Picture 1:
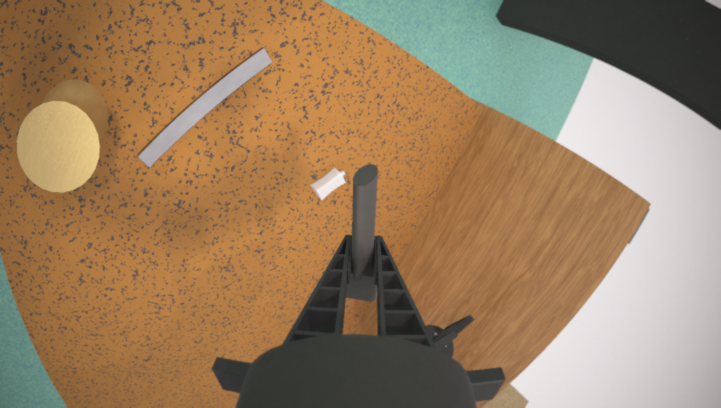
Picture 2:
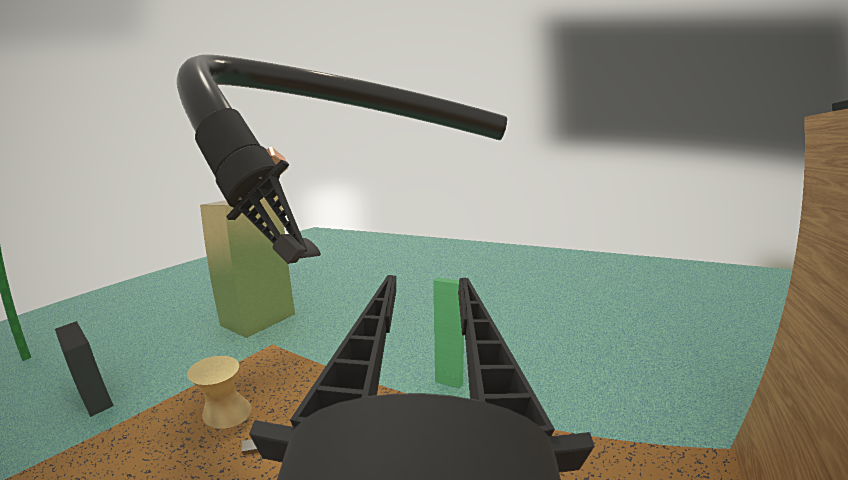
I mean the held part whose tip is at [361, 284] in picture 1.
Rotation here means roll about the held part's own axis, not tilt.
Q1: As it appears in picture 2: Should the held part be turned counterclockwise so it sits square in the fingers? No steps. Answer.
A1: no

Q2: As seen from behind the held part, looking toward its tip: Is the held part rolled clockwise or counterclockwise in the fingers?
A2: clockwise

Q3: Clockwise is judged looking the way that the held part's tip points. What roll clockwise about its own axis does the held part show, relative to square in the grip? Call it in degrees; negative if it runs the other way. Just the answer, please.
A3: 11

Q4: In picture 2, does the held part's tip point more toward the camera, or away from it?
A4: toward

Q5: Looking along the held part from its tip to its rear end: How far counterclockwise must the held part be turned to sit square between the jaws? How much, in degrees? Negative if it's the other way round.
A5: -11
